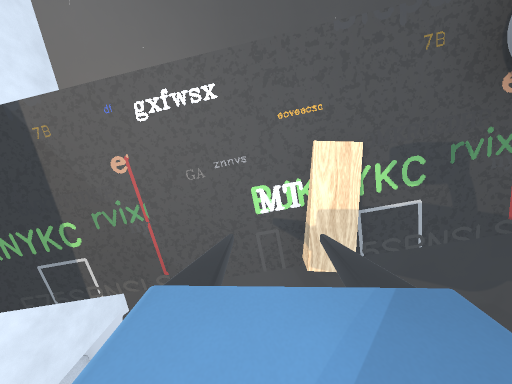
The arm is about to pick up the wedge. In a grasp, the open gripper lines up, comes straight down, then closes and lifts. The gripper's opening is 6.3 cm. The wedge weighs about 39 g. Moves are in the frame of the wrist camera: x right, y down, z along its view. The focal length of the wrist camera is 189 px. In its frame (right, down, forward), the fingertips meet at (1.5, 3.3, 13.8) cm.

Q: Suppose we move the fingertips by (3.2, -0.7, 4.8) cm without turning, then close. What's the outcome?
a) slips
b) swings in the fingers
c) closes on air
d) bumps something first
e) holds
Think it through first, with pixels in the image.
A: Open fingertips: (271, 219) and (335, 218)
Their height above the table: 0.2 cm
Way in: a finger hits the wedge at (341, 226).
Answer: d
